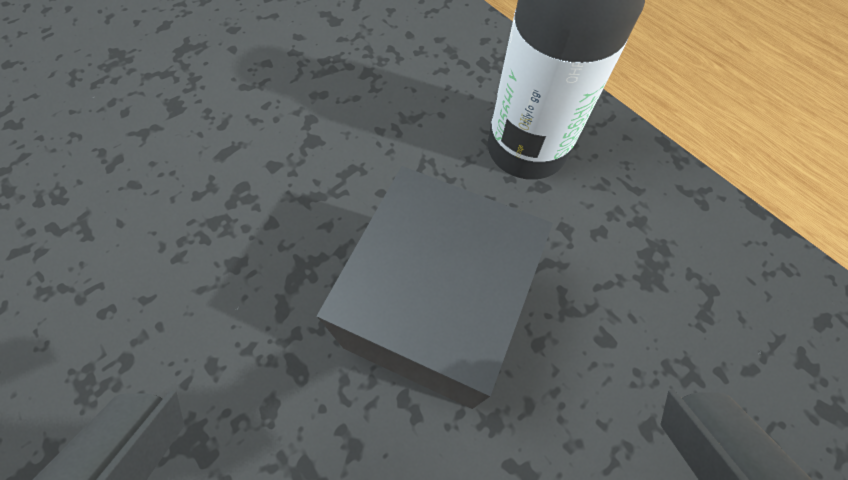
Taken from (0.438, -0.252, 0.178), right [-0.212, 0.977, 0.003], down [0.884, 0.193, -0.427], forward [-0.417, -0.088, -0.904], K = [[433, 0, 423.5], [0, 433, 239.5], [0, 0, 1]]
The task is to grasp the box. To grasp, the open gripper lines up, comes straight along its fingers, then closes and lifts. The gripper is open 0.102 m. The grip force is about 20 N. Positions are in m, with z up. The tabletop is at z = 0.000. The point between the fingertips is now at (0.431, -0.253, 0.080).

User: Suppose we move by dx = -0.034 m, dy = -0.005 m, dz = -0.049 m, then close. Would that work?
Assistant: Yes.

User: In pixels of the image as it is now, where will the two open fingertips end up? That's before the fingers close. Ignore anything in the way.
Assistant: (282, 312) and (574, 312)
